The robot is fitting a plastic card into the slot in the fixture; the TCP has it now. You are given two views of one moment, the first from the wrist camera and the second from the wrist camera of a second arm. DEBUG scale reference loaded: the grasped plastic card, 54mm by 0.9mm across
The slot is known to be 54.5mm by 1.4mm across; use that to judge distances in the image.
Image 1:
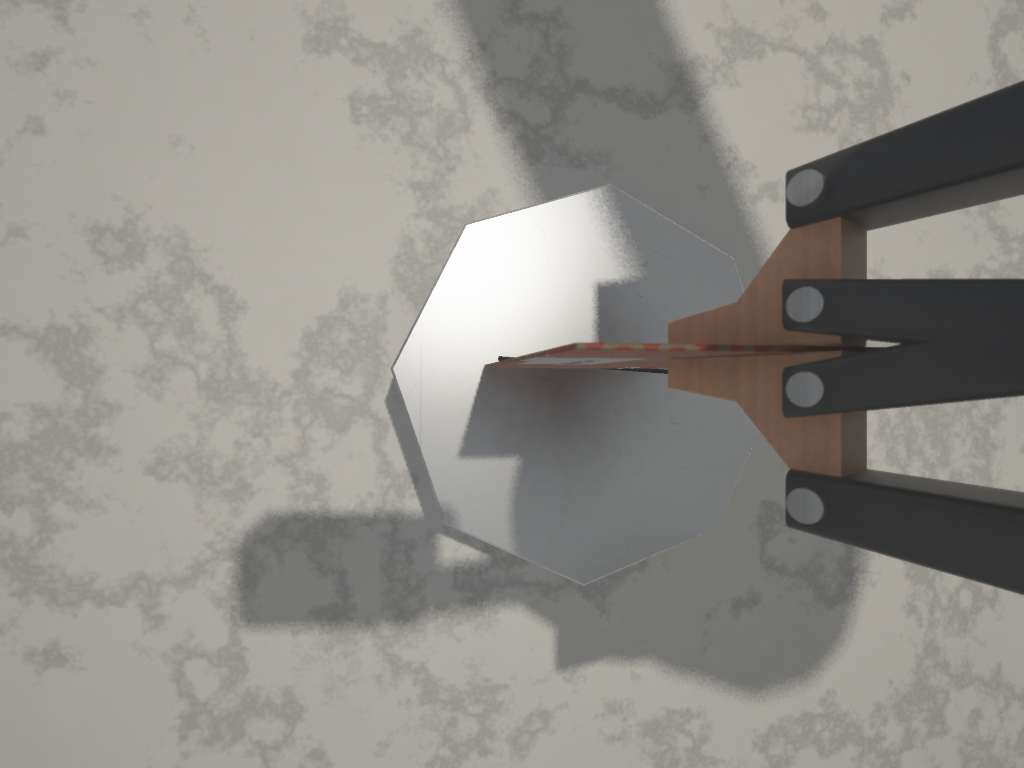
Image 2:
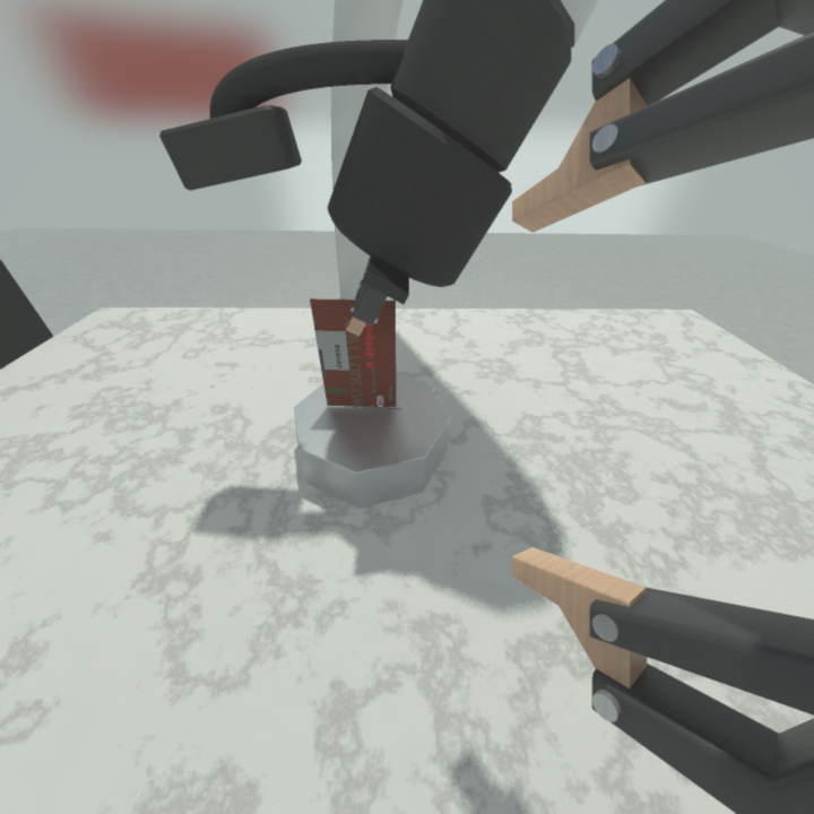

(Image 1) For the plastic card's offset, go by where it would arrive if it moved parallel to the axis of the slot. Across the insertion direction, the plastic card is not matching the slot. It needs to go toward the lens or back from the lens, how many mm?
Back from the lens, 4.4 mm.

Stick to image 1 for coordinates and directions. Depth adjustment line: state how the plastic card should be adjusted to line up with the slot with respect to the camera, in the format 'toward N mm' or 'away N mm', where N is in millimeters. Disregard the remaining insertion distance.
away 4.4 mm

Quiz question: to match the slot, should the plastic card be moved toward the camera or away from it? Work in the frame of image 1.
Away from it

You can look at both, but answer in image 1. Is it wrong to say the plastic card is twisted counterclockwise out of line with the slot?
No

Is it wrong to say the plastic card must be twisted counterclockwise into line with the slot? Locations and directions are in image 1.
Yes
